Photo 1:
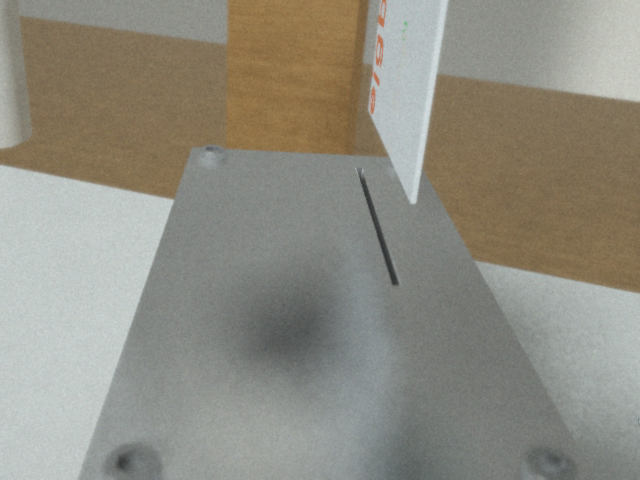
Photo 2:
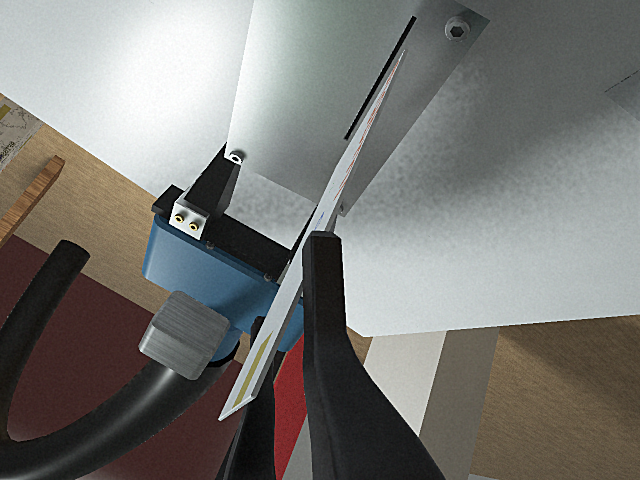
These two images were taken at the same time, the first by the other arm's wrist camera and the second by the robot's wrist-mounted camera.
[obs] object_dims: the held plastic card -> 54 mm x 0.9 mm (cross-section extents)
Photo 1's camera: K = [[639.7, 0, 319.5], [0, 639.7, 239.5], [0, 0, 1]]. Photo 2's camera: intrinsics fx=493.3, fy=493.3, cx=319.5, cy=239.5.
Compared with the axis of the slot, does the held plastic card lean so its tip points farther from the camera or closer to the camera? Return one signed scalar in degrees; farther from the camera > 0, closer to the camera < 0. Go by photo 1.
0.0
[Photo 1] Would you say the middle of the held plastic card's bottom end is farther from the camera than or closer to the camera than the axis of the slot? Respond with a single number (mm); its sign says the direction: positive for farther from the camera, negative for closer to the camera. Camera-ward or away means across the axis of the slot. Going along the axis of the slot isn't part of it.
2.5
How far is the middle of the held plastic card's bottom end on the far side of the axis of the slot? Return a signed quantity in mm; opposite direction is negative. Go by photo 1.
2.5
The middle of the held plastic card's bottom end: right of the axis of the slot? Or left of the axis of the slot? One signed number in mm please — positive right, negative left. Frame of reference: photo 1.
0.9
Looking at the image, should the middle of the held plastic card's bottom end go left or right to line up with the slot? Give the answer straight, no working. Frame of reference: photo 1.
left
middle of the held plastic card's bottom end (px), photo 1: (387, 149)
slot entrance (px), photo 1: (374, 215)
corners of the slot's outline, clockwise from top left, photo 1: (357, 169), (362, 169), (399, 281), (391, 281)
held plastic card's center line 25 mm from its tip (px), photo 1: (404, 18)
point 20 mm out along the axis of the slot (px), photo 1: (386, 122)
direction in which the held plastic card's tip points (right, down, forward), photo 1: [-0.08, 0.89, 0.46]
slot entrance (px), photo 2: (374, 88)
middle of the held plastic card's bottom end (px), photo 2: (366, 117)
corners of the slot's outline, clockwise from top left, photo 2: (410, 19), (414, 21), (348, 138), (344, 137)
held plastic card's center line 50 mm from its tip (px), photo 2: (299, 264)
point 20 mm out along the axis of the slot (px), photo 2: (352, 135)
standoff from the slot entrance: 13.8 mm
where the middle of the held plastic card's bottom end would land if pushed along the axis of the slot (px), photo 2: (381, 85)
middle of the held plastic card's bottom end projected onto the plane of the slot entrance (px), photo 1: (379, 211)
